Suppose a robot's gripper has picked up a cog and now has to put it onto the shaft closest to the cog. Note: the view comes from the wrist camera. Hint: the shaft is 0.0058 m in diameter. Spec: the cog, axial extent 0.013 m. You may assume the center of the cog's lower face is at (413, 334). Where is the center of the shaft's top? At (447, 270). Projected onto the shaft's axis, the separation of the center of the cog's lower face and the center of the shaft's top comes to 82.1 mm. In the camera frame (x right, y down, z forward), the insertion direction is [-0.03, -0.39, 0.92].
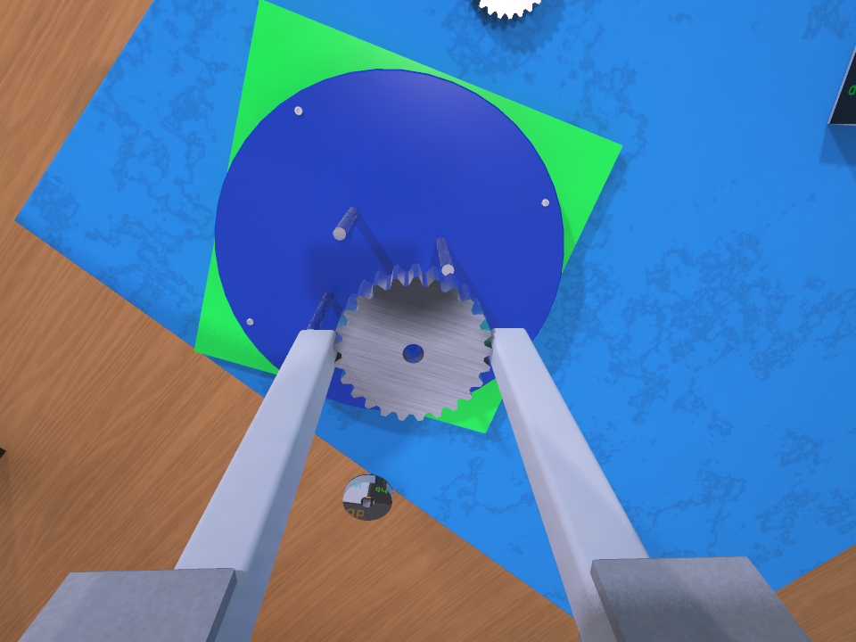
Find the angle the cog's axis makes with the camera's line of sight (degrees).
24
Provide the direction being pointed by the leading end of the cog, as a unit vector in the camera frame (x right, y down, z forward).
[-0.03, -0.39, 0.92]
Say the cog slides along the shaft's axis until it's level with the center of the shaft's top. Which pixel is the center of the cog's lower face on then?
(412, 261)
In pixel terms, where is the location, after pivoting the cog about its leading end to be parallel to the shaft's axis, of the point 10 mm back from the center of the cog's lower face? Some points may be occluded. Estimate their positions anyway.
(413, 348)
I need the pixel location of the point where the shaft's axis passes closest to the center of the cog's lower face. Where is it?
(466, 346)
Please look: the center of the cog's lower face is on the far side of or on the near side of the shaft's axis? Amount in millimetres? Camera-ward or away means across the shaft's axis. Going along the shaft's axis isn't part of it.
6.3 mm to the near side
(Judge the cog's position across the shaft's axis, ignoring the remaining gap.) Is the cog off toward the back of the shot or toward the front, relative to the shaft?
Toward the front
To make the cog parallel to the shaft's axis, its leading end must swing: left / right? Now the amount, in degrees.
0 deg
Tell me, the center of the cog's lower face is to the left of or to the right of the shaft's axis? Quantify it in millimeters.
15.8 mm left
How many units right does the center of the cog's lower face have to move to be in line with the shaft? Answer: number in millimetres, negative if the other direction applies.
15.8
